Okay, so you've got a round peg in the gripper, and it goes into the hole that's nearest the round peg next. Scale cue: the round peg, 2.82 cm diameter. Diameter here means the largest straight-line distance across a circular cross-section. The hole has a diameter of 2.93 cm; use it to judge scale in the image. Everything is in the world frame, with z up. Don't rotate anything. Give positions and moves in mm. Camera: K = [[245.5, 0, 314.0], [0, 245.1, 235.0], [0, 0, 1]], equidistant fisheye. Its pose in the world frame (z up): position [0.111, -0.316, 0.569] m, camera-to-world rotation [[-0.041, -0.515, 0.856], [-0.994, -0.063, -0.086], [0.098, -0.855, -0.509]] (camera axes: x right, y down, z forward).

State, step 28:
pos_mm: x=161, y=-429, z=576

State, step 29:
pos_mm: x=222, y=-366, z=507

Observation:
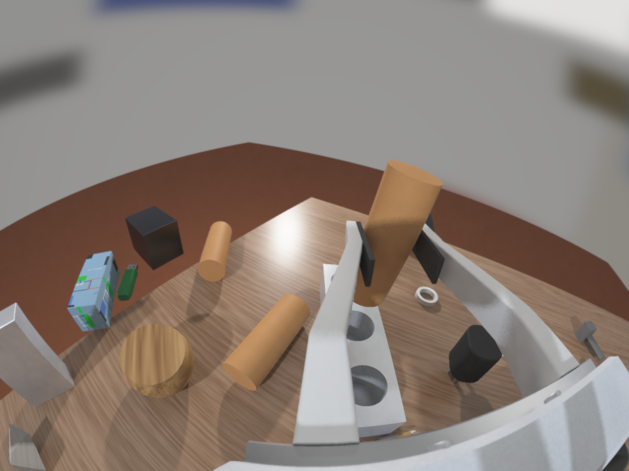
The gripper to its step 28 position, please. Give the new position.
x=161, y=-429, z=576
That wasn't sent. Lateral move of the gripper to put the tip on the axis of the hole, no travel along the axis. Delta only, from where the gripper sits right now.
x=2, y=-2, z=0
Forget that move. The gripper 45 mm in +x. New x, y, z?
x=267, y=-366, z=507
